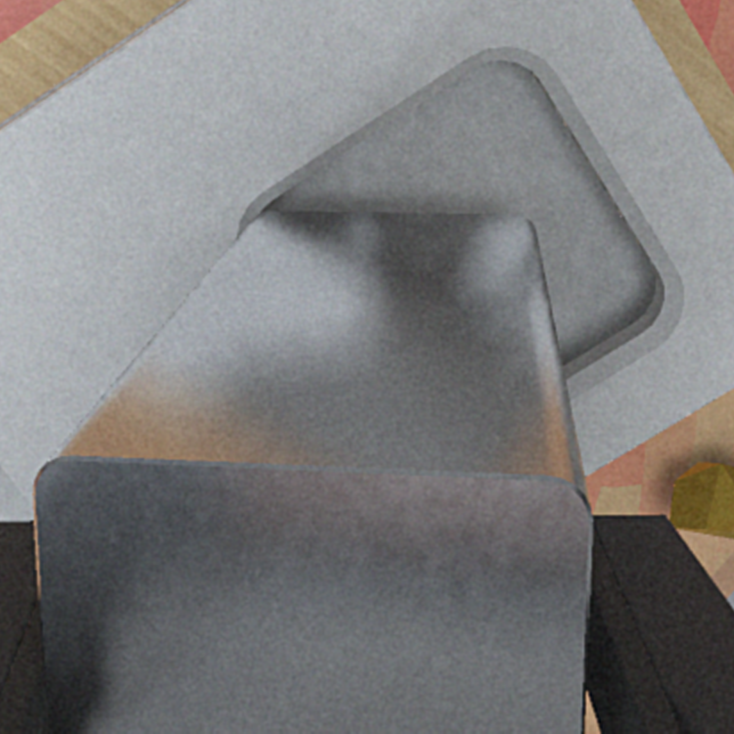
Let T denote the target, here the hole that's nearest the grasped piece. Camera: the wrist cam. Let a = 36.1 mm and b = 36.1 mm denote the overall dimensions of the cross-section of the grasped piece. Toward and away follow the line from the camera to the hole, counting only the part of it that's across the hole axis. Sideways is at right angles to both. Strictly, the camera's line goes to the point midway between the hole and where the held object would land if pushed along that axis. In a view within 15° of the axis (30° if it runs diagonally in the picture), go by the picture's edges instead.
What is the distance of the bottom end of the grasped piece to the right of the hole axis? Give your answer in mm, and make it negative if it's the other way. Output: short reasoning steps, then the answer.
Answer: Tip at (390, 350), hole at (462, 272)
Gap along the axis ≈ 5.1 mm
Pushed straight in, it lands at (387, 336)
Its miss has a component of 92.5 px left
Scale that way ≈ 7.65 px/mm
Offset = 92.5 / 7.65 = 12.1 mm
Final answer: -12.1
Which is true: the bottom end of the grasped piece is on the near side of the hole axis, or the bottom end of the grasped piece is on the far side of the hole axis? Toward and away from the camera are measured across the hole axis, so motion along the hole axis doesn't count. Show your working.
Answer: Tip at (390, 350), hole at (462, 272)
Gap along the axis ≈ 5.1 mm
Pushed straight in, it lands at (387, 336)
Its miss has a component of 35.0 px to the far side
Scale that way ≈ 7.19 px/mm
Offset = 35.0 / 7.19 = 4.9 mm
Final answer: far side
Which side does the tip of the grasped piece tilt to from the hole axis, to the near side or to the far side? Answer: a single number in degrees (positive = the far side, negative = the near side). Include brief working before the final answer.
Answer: Tip at (390, 350)
50 mm back along its center line: (352, 518)
If it were straight, that would be at (442, 551)
The difference has a component of 55.7 px to the near side
At about 9.98 px/mm, that's 55.7 / 9.98 = 5.6 mm
Its back end leans asin(5.6 / 50) = 6° that way, so its tip points to the far side
Final answer: 6
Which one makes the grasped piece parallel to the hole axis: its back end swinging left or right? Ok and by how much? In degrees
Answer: 8 degrees right
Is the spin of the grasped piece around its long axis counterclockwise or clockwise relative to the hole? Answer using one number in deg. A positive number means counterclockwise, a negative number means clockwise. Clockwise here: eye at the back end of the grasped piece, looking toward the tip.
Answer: -33
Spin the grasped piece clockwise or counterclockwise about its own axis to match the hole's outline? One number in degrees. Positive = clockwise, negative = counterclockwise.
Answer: -33
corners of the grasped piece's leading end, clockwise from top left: (248, 209), (537, 214), (530, 488), (254, 476)
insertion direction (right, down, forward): [-0.03, -0.26, 0.96]
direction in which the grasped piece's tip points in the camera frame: [0.14, -0.20, 0.97]
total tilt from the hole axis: 10 degrees
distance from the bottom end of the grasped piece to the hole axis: 13.0 mm
